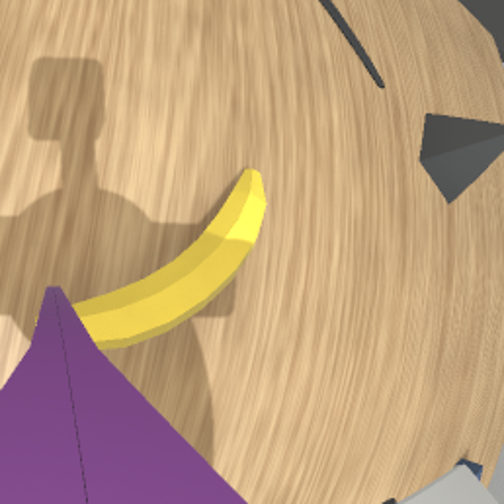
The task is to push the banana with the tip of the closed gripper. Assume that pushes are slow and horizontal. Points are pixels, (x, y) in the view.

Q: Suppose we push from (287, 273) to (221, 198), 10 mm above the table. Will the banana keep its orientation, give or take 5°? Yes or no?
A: No
